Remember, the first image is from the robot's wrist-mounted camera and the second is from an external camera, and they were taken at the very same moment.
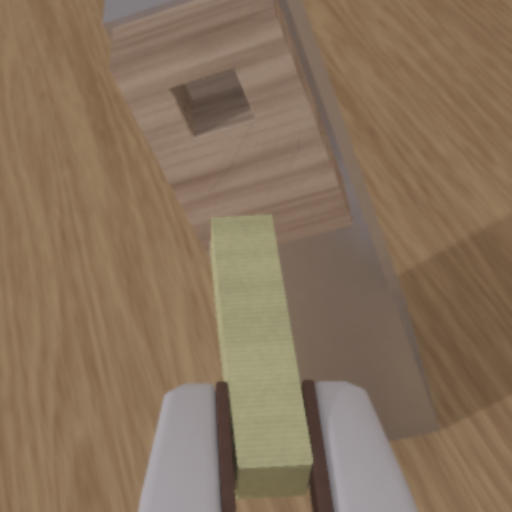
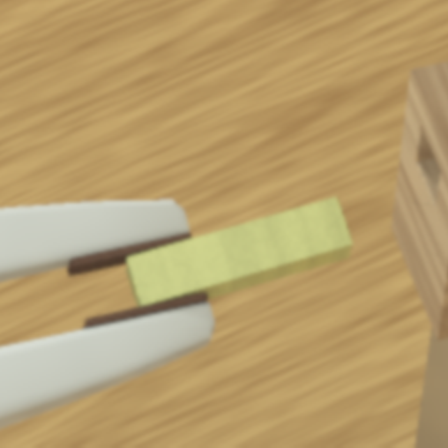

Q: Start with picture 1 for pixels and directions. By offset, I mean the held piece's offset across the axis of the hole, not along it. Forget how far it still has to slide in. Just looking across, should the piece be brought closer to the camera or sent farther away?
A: closer
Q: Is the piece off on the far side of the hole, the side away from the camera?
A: Yes
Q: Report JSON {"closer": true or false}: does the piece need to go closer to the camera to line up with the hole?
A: {"closer": true}
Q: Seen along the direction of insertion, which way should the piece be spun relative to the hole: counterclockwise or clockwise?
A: It should be spun counterclockwise.
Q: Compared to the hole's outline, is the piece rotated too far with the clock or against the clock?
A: with
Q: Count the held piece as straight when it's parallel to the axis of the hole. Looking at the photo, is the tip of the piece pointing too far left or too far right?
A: It's pointing too far left.
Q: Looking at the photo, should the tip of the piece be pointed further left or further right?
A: It should be pointed further right.
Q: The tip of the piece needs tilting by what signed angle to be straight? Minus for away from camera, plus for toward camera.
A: -6°
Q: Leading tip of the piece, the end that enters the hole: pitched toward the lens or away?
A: Toward the lens
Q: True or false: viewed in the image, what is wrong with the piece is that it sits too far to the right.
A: True
